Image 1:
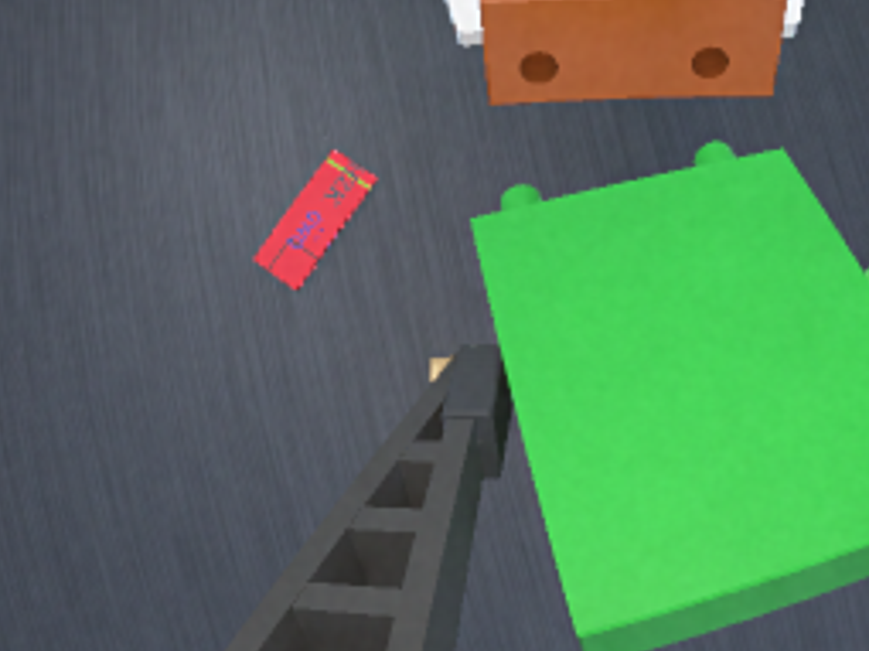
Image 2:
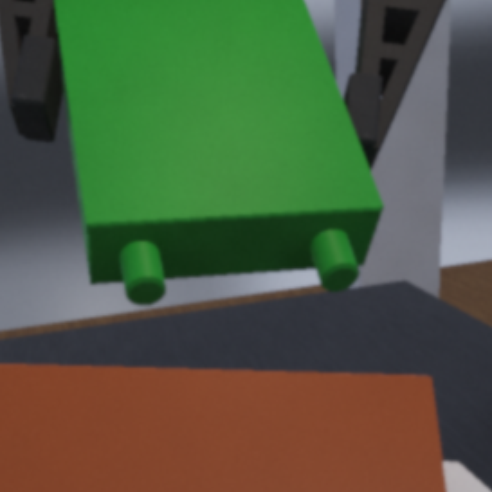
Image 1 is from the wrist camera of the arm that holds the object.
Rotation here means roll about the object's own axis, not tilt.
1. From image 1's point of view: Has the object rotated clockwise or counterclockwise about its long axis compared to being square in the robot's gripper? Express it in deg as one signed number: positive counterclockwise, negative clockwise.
2

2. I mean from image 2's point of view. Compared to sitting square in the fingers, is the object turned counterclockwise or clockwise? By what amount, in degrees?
2° clockwise
